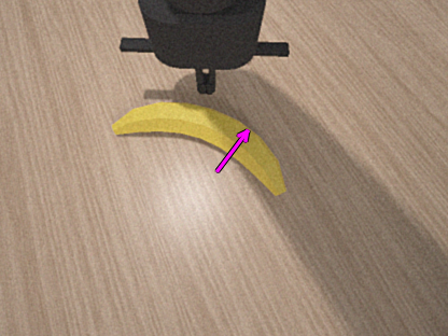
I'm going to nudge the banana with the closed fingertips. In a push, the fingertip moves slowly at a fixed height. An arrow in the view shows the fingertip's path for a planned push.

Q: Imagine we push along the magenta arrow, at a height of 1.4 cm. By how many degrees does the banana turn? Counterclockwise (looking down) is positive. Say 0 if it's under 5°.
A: 27
